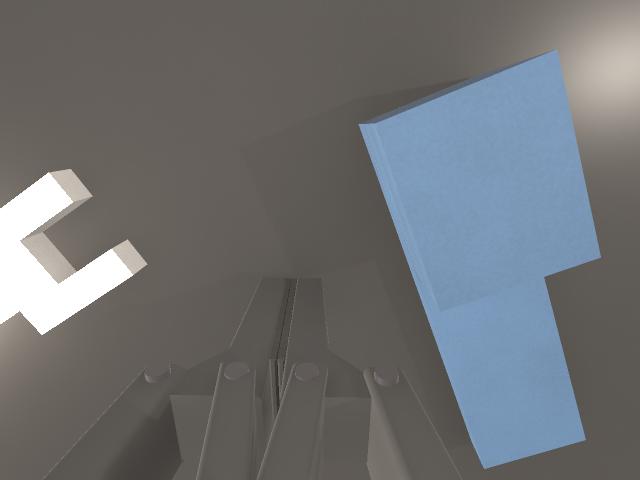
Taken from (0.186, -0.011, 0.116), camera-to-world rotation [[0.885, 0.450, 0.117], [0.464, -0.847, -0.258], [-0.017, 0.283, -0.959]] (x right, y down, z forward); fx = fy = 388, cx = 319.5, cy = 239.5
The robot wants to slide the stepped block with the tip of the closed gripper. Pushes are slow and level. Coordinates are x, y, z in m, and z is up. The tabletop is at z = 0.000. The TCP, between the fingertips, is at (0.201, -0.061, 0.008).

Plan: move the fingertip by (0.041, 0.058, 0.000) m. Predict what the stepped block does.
It slides, and turns clockwise by about 30° (seen from above).

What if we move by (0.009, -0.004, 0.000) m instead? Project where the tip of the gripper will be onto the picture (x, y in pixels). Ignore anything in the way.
(311, 324)

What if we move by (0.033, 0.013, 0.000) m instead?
(408, 315)

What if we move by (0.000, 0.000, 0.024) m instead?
(284, 344)
